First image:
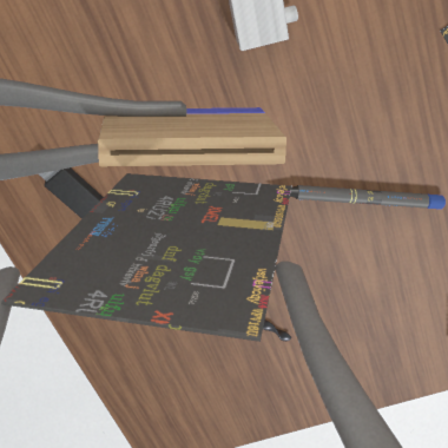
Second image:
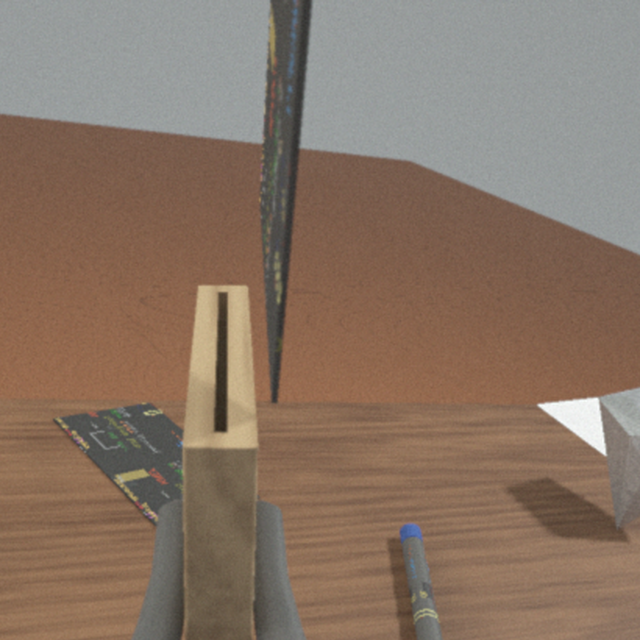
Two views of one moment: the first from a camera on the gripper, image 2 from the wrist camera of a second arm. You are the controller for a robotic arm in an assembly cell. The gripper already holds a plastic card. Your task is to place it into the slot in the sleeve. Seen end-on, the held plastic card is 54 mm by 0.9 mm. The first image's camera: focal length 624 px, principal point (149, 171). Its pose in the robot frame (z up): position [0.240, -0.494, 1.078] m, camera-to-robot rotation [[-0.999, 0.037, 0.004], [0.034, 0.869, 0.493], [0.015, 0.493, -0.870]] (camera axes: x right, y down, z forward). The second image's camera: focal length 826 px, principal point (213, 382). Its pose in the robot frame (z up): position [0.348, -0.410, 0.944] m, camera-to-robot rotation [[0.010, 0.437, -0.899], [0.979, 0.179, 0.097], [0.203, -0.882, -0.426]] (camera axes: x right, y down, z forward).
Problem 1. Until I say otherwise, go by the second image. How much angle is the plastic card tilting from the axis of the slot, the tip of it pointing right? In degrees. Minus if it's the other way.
-1
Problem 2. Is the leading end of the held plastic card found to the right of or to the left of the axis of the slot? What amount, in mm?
7.0 mm right
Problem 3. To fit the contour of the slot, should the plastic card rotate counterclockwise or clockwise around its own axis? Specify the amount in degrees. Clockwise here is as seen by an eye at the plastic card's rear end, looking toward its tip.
0°
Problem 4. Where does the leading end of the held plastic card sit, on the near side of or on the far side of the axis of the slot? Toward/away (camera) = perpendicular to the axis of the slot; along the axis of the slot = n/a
far side
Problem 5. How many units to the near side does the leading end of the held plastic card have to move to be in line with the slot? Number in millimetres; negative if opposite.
4.2
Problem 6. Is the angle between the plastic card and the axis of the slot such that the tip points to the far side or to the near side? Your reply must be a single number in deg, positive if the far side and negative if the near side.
17
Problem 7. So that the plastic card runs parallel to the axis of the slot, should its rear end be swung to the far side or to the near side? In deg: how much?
17° to the far side
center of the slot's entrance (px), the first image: (192, 151)
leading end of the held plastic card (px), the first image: (206, 180)
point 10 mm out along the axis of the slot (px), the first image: (194, 160)
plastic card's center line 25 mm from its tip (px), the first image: (189, 208)
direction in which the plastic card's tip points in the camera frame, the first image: [0.28, -0.31, 0.91]
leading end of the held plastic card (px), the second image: (267, 287)
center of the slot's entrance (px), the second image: (221, 349)
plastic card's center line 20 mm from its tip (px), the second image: (274, 173)
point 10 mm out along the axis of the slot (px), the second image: (222, 290)
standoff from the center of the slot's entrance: 9.1 mm
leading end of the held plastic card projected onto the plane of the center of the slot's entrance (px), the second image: (265, 340)
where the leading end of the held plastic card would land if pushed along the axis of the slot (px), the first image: (203, 171)
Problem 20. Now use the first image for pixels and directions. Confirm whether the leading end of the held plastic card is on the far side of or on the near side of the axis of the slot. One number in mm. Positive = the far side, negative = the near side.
8.0
